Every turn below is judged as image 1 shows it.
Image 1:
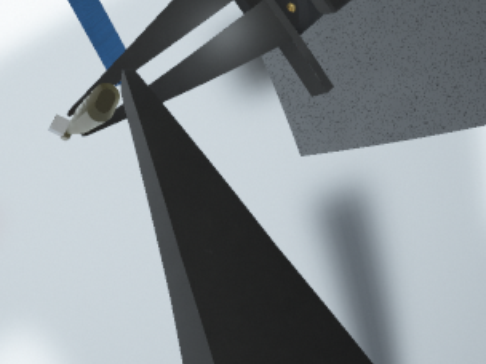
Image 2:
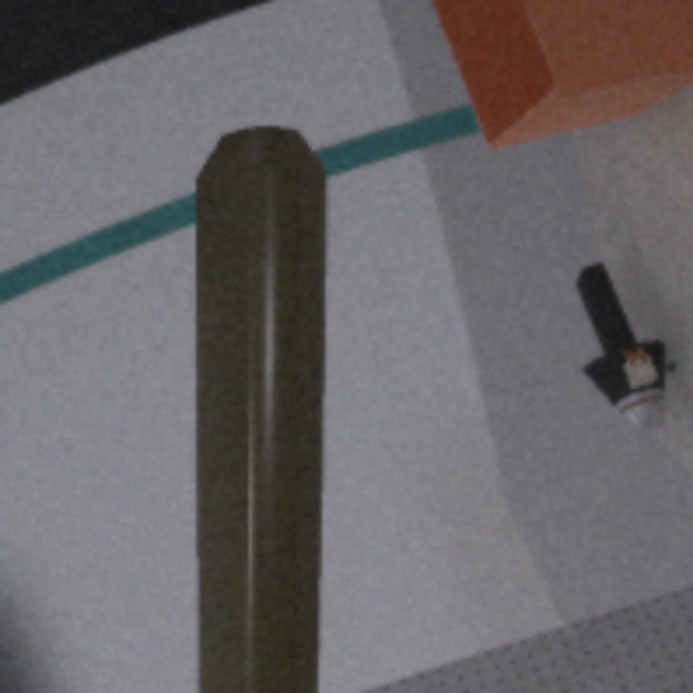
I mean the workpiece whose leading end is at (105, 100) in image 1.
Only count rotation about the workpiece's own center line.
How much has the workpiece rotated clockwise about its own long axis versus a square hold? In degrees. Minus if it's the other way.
-29
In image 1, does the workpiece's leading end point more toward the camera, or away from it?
Toward
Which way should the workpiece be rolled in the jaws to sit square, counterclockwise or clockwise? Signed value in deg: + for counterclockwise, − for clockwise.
-29
